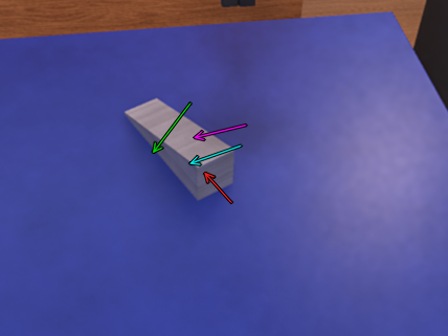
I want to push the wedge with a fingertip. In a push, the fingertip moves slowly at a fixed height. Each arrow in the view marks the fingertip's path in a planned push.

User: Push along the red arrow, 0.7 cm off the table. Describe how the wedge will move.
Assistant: It slides along with almost no turn.
